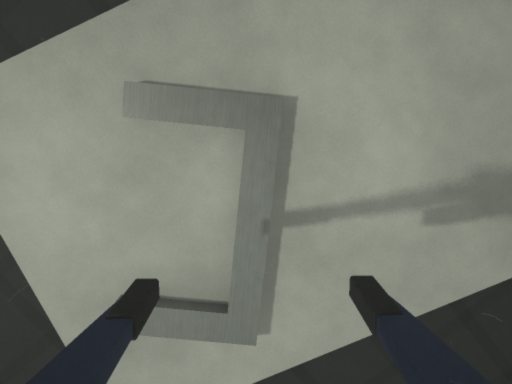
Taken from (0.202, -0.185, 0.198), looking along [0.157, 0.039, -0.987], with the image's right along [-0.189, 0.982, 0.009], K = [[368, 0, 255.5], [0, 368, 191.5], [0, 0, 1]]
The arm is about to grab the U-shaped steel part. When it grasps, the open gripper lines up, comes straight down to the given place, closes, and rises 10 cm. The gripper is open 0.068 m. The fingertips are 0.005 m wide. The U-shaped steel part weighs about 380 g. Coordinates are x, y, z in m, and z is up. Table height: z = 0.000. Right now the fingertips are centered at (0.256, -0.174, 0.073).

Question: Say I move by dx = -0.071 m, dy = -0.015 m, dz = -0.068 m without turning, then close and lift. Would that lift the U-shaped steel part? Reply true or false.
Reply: false

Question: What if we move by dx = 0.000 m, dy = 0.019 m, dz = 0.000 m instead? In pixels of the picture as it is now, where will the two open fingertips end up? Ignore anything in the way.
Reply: (211, 297) and (399, 295)

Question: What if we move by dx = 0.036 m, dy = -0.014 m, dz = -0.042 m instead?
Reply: (140, 316) and (281, 314)

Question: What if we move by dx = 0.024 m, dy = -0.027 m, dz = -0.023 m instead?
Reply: (102, 306) and (261, 304)

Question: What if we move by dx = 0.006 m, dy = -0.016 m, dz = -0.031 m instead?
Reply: (139, 266) and (292, 264)
